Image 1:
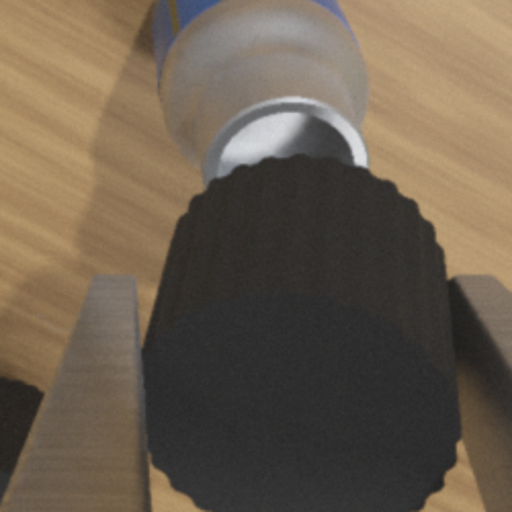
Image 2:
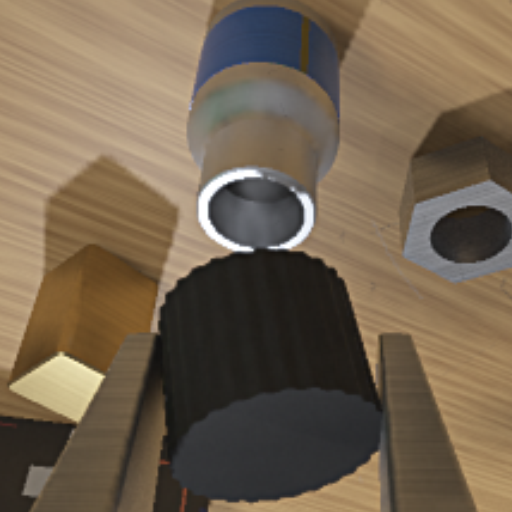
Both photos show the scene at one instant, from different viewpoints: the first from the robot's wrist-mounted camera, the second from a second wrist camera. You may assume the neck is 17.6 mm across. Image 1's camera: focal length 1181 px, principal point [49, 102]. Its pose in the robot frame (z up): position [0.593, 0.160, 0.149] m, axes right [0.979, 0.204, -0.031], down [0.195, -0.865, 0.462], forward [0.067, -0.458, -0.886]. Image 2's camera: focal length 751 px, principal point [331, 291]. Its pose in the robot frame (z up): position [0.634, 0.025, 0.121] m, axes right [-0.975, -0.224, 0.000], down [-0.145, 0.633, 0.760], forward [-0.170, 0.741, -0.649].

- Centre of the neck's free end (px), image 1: [286, 172]
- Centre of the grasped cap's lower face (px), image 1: [303, 272]
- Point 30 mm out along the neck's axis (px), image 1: [338, 359]
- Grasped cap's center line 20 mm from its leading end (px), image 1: [290, 421]
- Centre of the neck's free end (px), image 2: [256, 214]
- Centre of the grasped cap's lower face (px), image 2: [255, 314]
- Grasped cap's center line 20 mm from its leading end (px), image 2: [280, 449]
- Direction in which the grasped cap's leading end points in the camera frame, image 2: [-0.20, -0.75, 0.63]
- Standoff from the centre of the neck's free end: 18.3 mm
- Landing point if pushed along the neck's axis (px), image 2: [263, 216]
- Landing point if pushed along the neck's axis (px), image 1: [276, 169]
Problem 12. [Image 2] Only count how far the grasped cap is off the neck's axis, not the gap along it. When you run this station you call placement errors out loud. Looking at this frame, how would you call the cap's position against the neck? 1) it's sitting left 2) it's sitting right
2
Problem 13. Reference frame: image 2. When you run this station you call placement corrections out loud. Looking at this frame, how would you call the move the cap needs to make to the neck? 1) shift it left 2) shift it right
1
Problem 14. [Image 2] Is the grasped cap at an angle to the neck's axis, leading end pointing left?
Yes
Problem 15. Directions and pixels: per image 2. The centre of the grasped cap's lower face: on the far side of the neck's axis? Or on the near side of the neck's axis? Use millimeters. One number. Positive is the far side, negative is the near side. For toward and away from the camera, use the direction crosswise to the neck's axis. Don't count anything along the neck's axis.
0.2
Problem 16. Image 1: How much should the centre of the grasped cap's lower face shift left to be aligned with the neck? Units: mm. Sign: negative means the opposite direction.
-0.9
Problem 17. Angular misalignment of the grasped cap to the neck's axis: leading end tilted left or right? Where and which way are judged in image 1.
Right
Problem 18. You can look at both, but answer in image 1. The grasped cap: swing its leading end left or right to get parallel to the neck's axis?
Left
